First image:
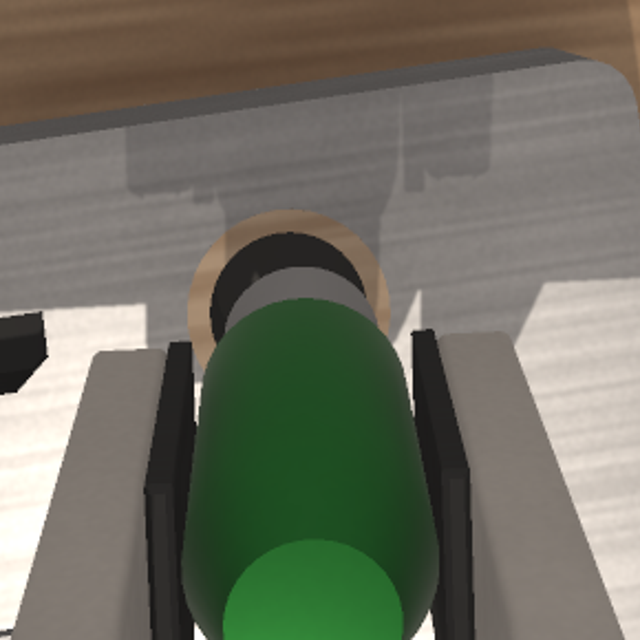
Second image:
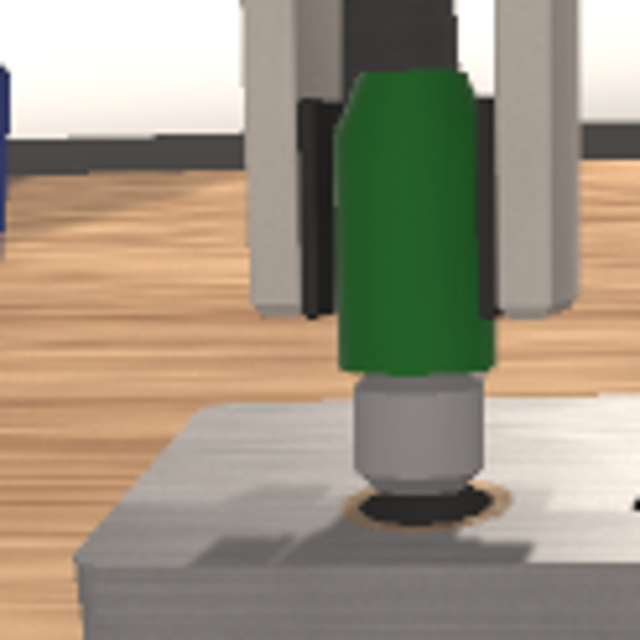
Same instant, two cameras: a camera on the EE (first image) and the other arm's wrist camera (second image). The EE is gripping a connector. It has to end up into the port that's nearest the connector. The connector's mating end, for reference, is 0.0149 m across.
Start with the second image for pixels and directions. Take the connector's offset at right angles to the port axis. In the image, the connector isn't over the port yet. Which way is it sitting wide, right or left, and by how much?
Left, 1 mm

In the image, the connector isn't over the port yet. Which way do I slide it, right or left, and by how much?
Right, 1 mm

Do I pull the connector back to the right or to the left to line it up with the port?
right

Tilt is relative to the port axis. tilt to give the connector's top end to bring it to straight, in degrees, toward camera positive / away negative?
+8.8°

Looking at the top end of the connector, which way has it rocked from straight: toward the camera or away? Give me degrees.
Away from the camera, 8.8°

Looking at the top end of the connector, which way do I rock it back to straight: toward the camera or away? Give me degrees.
Toward the camera, 8.8°

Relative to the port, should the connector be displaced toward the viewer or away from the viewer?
Toward the viewer

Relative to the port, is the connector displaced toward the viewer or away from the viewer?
Away from the viewer

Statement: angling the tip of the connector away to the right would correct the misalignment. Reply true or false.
true
